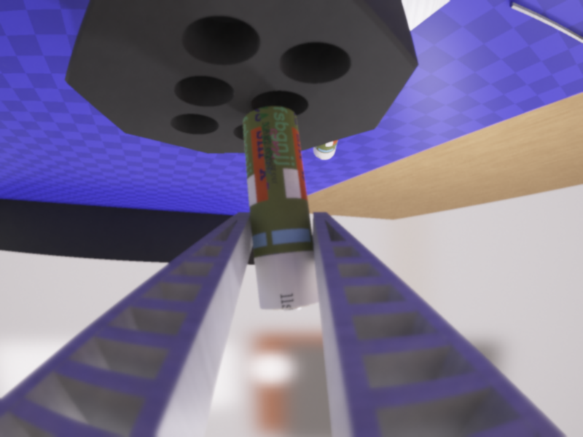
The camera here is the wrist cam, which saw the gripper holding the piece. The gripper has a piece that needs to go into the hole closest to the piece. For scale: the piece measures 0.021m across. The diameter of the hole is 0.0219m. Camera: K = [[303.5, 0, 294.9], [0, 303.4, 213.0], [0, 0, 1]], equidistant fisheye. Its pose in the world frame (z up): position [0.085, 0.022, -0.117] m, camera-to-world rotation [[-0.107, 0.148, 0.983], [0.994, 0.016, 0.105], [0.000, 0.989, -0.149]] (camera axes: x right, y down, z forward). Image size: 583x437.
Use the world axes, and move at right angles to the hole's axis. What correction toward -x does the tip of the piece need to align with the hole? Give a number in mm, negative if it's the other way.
5

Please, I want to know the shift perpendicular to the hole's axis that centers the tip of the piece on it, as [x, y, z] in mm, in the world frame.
[-5.3, 3.6, 0.0]

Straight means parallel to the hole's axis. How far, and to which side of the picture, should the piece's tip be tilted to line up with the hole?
7° to the right

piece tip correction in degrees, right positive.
7

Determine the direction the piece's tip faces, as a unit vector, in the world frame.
[0.06, -0.11, -0.99]

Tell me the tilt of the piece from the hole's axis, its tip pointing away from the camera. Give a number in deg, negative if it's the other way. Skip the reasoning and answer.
3

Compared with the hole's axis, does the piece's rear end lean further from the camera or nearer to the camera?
Nearer

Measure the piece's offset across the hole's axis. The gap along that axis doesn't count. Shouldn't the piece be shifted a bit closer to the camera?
Yes

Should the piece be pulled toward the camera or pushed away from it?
pulled

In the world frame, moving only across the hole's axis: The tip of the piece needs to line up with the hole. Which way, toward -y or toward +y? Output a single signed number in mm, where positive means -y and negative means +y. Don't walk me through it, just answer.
-4
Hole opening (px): (279, 105)
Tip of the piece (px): (269, 119)
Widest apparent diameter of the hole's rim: 57 px
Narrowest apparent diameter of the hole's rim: 27 px
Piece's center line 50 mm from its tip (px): (283, 248)
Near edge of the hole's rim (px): (280, 90)
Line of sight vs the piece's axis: 61 degrees
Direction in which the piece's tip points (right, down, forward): [-0.12, -0.97, 0.19]
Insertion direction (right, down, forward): [0.00, -0.99, 0.15]
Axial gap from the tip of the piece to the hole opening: 4 mm
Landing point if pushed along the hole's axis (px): (269, 111)
